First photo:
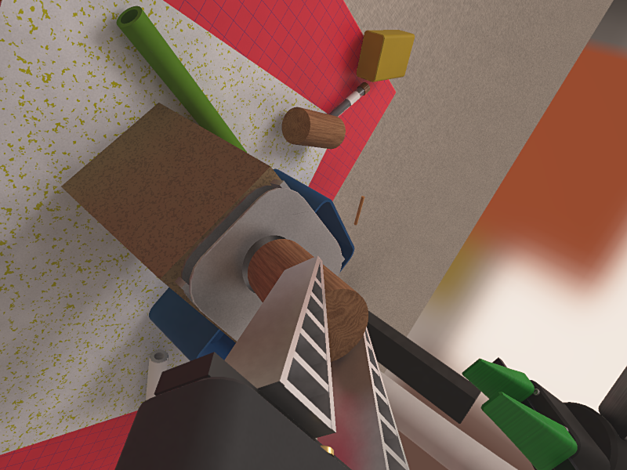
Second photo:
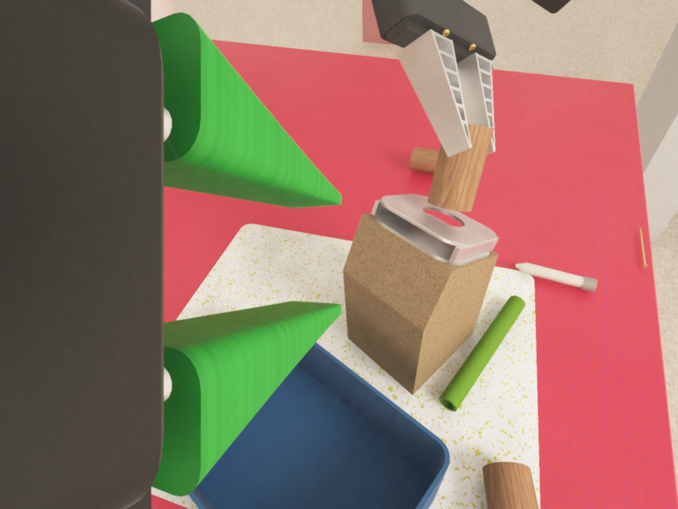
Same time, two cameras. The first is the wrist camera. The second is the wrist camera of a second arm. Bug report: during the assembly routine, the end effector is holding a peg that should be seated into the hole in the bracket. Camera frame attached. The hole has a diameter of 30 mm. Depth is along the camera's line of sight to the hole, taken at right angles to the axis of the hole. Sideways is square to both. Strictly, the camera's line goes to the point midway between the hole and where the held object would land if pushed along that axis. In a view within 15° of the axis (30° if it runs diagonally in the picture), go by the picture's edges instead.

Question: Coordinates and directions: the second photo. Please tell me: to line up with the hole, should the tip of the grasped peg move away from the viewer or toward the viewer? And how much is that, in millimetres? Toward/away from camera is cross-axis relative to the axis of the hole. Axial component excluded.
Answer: toward, 0.9 mm

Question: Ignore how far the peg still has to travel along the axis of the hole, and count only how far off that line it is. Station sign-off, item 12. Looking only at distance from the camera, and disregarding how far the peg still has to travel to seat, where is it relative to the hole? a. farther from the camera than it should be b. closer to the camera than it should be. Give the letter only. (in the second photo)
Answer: a

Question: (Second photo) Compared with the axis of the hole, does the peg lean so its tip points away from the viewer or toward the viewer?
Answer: toward

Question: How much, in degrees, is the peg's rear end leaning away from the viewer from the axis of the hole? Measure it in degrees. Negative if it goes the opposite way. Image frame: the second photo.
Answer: 4

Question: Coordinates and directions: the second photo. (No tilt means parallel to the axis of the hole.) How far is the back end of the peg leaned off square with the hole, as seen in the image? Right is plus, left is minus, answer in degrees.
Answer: -9°

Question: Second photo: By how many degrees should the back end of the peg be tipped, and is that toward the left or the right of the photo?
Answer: 9°, toward the right.

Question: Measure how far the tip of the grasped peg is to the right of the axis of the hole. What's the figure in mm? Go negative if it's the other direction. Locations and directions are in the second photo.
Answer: 0.4
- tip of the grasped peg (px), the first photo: (278, 269)
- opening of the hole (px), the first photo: (271, 266)
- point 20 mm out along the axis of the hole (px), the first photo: (292, 277)
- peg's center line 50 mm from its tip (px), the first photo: (330, 323)
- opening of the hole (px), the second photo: (443, 216)
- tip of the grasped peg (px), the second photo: (449, 205)
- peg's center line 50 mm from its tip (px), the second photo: (468, 128)
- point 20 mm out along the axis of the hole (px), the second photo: (455, 189)
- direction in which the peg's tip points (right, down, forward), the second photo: [-0.16, 0.93, 0.34]
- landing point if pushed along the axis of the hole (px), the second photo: (444, 216)
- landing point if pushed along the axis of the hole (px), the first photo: (269, 264)

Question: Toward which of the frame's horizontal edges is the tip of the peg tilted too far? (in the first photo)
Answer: Toward the top edge

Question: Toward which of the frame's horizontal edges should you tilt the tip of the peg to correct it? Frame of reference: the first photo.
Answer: Toward the bottom edge
